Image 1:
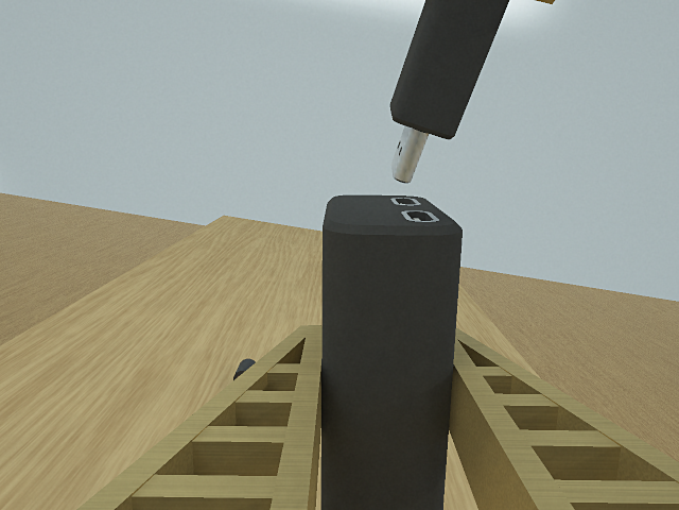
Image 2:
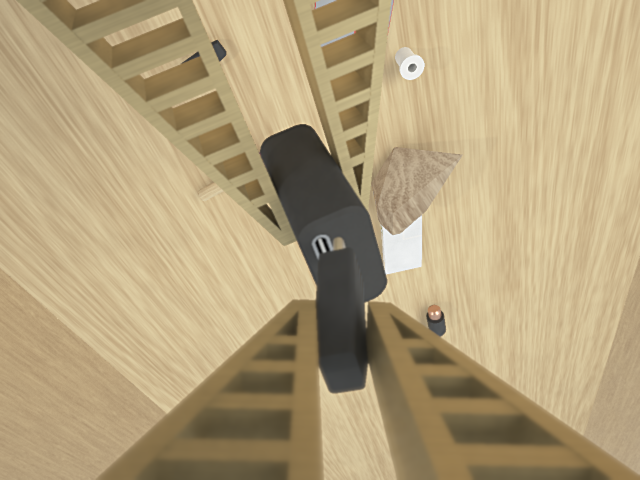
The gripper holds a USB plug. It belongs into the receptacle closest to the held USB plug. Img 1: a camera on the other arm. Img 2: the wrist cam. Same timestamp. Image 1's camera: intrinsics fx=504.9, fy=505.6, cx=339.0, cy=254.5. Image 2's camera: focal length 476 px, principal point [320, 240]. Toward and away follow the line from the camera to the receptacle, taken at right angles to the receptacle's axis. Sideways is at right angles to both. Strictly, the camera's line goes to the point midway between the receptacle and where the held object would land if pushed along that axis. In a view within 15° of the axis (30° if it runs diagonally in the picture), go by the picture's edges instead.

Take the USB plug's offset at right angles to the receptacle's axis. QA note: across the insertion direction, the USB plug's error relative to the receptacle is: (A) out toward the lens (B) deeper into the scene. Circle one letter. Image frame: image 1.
A
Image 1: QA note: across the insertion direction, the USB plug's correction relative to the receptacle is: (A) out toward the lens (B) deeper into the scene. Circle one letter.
B
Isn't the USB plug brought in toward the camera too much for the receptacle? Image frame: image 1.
Yes
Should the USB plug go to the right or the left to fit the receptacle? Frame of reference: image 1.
It should go to the right.
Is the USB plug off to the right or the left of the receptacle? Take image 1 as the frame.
It's off to the left.
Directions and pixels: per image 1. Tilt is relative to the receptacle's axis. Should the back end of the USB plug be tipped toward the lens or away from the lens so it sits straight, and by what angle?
Away from the lens, 10°
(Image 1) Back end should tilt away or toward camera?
away
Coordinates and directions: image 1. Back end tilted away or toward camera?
toward
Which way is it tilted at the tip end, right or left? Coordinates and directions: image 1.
left
